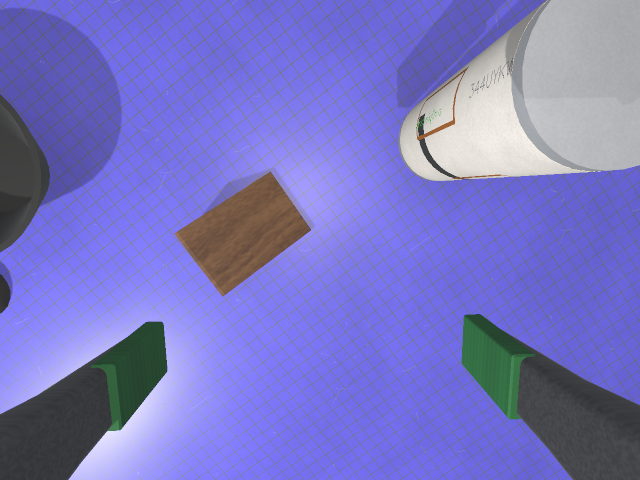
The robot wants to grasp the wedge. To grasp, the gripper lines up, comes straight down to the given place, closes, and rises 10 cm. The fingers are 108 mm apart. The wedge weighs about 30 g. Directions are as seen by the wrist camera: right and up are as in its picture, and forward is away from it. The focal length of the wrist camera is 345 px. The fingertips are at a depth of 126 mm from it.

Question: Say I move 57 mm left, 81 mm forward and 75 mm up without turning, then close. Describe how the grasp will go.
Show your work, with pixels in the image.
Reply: Open fingertips: (131, 178) and (312, 176)
Their height above the table: 18 mm
Way in: clear.
Between the pads: nothing. They close 7 mm short of it.
Answer: The fingers miss it, and close on air.
